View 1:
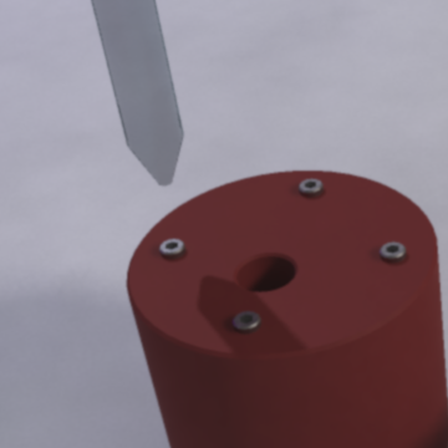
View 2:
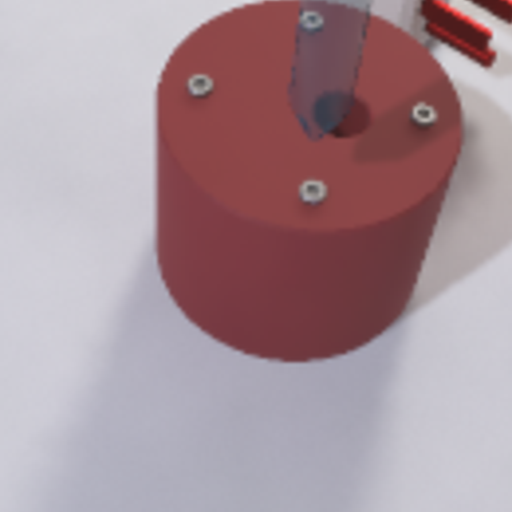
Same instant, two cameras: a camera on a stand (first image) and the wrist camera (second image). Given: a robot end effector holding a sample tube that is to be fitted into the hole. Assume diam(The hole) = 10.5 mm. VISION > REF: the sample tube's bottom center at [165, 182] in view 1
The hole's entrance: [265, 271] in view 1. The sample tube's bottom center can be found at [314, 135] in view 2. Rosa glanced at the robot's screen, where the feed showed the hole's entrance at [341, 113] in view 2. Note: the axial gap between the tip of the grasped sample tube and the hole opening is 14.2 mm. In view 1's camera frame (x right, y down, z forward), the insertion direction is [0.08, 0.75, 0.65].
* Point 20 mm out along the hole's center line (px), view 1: [248, 175]
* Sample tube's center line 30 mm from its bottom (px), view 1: [128, 21]
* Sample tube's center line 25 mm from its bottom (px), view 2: [332, 24]
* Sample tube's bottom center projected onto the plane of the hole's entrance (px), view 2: [305, 188]
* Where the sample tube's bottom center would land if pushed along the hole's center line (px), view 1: [180, 248]
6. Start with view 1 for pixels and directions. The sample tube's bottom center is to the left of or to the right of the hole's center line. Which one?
Left
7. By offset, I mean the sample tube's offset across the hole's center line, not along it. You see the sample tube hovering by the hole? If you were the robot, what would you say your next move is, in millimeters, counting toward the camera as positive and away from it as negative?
+12.2 mm
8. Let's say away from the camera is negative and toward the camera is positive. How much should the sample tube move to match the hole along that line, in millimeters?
+12.2 mm
